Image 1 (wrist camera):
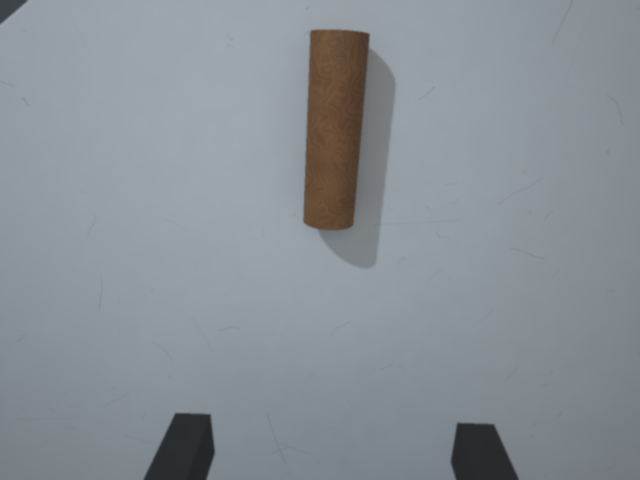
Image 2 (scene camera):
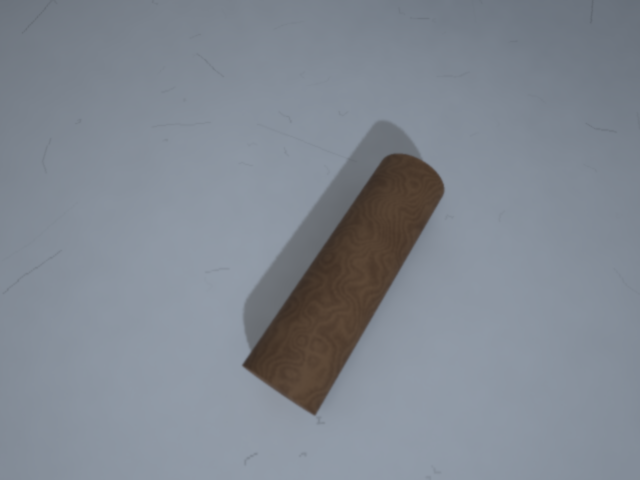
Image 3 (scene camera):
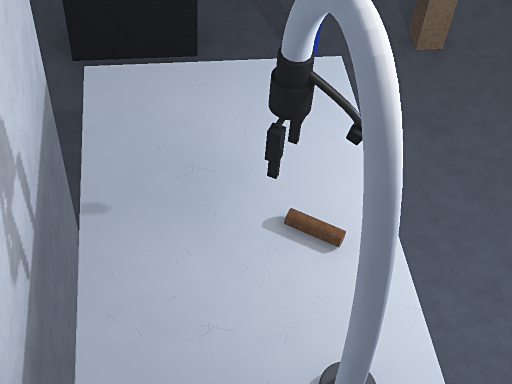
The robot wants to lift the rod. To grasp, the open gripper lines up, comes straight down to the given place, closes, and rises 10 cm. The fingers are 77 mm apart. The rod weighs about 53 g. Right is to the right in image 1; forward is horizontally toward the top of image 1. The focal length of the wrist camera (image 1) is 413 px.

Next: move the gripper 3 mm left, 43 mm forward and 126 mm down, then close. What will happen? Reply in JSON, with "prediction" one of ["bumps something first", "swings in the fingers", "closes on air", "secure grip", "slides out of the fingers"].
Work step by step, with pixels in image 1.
Open fingertips: (263, 197) and (398, 200)
Their height above the table: 38 mm
Way in: clear.
Between the pads: nothing. They close 6 mm short of it.
Answer: {"prediction": "closes on air"}

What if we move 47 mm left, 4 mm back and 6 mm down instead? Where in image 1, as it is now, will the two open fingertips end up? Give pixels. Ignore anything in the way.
(86, 422) and (307, 430)

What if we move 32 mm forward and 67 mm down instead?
(248, 257) and (421, 260)

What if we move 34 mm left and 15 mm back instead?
(120, 460) and (344, 468)

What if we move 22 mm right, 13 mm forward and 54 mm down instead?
(296, 308) and (475, 313)
